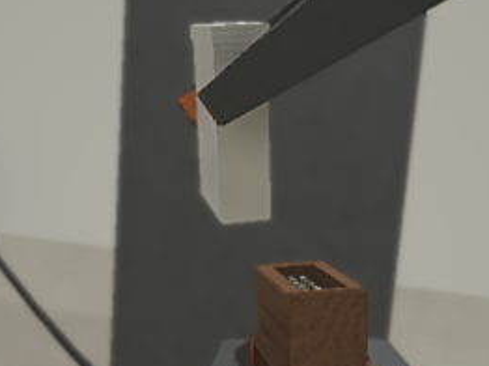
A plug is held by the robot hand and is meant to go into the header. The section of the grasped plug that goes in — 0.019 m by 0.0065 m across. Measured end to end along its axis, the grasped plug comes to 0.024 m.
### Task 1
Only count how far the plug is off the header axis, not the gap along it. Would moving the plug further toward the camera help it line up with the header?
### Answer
No
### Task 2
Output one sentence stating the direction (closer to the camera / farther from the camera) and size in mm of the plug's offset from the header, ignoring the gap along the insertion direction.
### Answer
The plug is 11 mm closer to the camera.
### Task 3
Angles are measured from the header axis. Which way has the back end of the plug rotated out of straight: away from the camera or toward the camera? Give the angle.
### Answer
Toward the camera, 6.4°
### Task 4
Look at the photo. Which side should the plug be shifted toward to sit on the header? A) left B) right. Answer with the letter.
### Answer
B
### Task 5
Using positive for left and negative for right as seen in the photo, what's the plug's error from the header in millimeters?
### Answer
+10 mm
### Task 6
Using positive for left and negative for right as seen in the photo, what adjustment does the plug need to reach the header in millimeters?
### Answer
-10 mm
